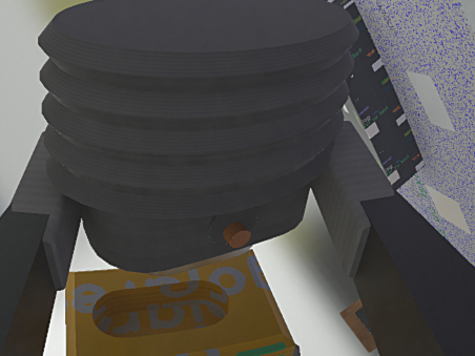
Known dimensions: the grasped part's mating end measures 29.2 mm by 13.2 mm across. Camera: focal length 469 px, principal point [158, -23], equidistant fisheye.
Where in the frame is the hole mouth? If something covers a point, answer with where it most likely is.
[161, 308]
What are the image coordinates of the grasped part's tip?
[193, 246]
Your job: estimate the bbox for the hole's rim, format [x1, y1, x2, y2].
[92, 280, 229, 337]
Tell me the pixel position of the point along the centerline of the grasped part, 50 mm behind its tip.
[213, 22]
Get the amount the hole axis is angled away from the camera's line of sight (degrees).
36°
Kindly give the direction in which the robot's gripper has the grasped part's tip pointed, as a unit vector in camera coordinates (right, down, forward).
[-0.04, 0.98, 0.19]
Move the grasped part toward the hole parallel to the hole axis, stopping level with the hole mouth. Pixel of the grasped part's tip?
[192, 281]
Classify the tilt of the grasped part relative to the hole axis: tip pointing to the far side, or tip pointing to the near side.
near side
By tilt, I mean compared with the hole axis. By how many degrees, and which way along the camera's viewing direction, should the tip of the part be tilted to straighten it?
2° away from the camera
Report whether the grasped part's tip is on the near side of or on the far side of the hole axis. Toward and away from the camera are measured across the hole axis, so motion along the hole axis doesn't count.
far side
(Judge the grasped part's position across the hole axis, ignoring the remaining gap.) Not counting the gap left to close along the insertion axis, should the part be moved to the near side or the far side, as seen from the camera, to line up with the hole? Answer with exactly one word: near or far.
near
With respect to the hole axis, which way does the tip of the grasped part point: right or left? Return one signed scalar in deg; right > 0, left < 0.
-4
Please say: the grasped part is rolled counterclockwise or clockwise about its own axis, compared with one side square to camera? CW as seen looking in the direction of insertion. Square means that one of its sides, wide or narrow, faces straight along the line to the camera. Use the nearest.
counterclockwise
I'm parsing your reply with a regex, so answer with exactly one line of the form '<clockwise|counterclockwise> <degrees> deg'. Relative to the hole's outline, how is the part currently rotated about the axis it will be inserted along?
counterclockwise 13 deg
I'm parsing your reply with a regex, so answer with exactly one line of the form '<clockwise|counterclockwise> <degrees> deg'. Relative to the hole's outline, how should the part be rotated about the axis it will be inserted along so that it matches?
clockwise 13 deg
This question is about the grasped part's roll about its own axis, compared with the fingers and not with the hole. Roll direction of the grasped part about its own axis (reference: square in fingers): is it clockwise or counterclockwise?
counterclockwise
